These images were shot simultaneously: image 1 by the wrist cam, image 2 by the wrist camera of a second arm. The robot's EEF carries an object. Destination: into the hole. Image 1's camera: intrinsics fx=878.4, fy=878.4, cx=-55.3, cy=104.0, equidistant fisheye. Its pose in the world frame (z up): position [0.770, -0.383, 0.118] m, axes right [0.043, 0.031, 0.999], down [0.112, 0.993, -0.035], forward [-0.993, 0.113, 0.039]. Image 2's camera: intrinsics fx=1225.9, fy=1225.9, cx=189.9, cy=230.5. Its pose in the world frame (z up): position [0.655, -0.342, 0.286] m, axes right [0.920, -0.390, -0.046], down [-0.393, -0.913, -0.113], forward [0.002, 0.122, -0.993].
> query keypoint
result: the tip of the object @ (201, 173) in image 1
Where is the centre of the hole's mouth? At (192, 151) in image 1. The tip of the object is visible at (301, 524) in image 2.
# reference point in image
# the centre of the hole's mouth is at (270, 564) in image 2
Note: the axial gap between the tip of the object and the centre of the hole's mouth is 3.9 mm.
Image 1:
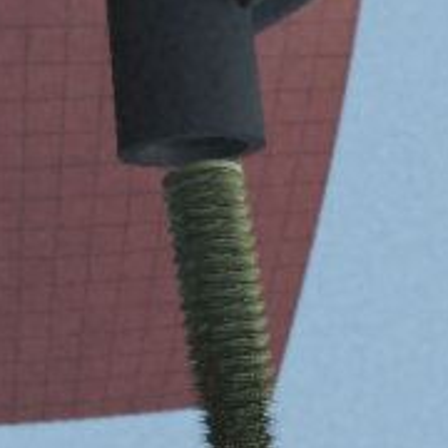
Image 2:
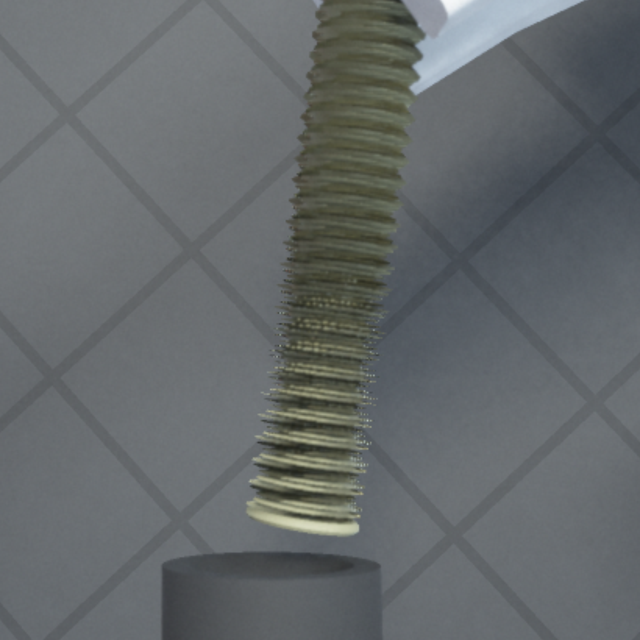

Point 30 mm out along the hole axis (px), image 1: (205, 358)
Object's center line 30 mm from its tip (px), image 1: (232, 384)
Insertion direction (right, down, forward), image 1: [-0.02, -0.96, 0.28]
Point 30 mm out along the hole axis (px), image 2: (267, 269)
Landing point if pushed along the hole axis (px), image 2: (302, 564)
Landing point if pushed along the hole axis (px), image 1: (199, 146)
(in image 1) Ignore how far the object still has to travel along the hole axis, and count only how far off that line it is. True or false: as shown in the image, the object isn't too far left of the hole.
True
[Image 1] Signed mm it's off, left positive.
-1.1 mm
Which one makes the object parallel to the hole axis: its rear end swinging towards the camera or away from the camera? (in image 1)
Away
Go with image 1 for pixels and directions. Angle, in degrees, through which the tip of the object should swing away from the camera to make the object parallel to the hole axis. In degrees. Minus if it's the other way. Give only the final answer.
-8
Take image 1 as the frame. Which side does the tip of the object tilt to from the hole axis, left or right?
Left
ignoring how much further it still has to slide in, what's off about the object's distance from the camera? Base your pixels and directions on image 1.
it's too close
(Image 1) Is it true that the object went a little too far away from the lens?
No
